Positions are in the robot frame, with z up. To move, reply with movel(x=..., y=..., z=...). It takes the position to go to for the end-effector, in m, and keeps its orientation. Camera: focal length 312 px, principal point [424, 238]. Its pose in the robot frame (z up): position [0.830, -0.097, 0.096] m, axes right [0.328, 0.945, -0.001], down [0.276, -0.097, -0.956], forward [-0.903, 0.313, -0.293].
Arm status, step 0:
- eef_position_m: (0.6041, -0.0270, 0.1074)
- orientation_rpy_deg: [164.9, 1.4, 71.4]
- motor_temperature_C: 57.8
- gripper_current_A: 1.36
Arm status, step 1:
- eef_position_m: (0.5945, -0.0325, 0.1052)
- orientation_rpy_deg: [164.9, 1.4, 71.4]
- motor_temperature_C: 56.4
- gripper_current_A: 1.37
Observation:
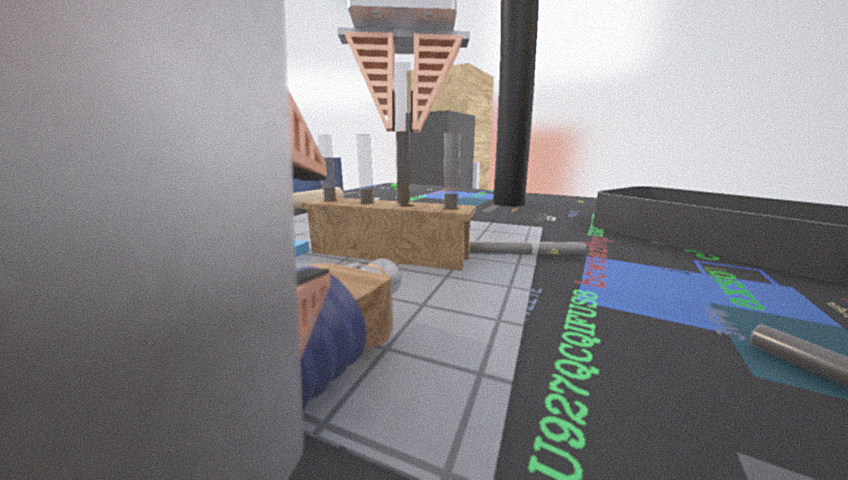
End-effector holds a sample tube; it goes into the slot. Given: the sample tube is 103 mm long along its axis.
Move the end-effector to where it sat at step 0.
movel(x=0.6041, y=-0.0270, z=0.1074)

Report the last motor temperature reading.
56.4 C
